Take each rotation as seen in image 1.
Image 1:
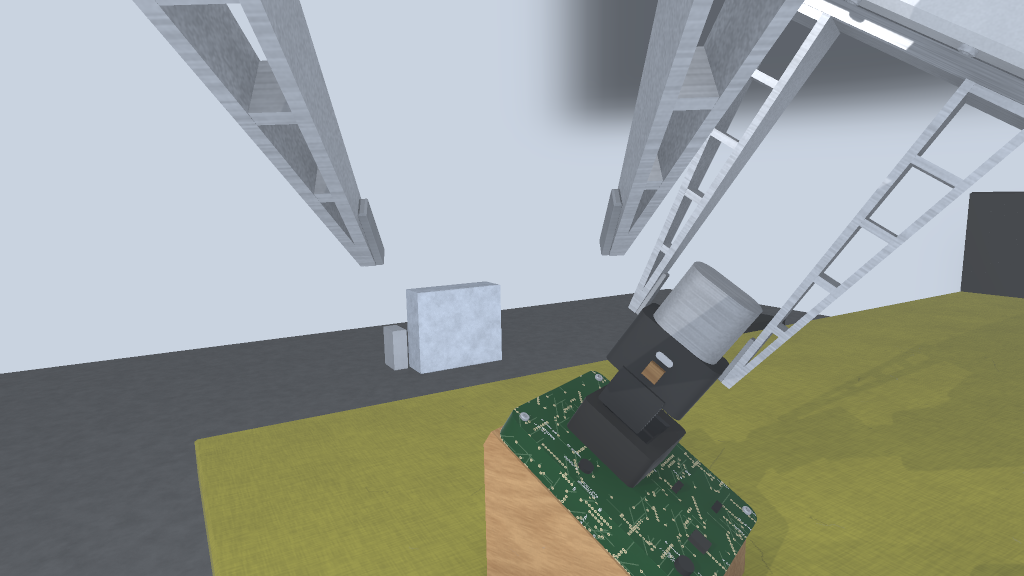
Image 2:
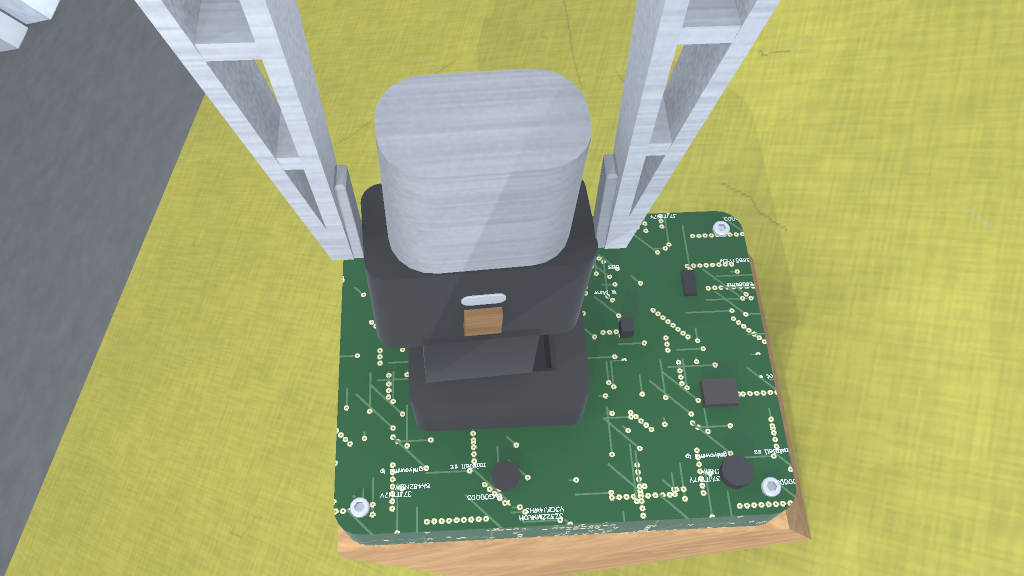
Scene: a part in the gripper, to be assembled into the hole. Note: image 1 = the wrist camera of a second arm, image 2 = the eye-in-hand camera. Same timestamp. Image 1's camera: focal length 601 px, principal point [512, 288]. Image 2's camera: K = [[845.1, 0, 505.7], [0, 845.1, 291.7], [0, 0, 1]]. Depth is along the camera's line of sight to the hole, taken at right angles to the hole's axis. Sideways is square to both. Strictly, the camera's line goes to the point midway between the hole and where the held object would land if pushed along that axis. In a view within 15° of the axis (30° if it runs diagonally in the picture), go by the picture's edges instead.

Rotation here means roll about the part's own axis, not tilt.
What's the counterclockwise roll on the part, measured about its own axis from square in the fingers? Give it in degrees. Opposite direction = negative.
4
